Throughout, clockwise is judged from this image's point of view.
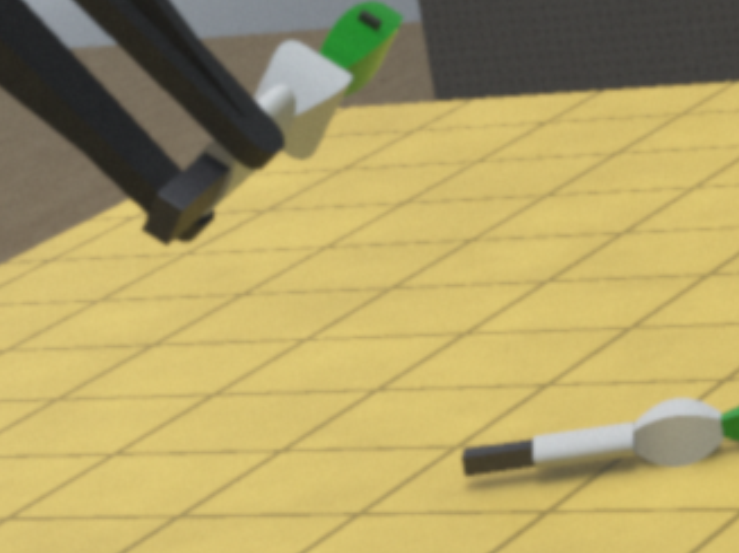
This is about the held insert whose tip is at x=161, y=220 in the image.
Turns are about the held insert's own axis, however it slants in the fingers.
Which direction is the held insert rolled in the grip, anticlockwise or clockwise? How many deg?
16° anticlockwise

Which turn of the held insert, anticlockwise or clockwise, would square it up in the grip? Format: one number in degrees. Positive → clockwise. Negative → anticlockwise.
16

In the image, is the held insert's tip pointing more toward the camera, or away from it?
Toward
